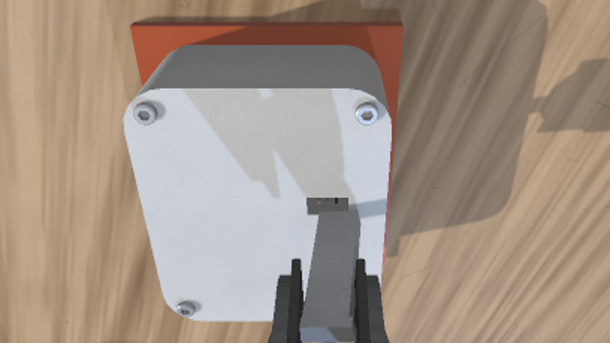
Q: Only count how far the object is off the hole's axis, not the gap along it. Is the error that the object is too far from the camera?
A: Yes
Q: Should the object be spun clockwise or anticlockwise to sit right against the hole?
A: clockwise
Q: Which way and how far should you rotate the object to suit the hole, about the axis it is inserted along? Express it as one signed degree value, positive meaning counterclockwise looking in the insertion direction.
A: -11°
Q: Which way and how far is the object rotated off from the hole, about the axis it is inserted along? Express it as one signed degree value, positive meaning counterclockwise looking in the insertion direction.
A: +11°
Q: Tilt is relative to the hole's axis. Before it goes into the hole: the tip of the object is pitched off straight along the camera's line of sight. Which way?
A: Toward the lens
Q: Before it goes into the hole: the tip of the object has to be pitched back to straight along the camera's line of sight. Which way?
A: Away from the lens
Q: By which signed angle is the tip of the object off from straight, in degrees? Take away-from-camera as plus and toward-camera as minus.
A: -7°
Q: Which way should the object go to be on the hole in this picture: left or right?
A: left
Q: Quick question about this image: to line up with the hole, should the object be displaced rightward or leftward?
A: It should be displaced leftward.
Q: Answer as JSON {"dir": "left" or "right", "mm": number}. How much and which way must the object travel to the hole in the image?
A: {"dir": "left", "mm": 2.9}
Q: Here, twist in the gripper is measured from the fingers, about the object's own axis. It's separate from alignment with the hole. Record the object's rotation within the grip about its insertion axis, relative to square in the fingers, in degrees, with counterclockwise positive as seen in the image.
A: +11°
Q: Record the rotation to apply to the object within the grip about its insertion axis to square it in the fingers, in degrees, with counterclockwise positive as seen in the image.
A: -11°
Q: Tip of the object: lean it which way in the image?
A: Left
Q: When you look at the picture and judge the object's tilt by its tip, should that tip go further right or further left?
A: The tip should go further left.
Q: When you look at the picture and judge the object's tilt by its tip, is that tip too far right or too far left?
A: The tip is too far right.
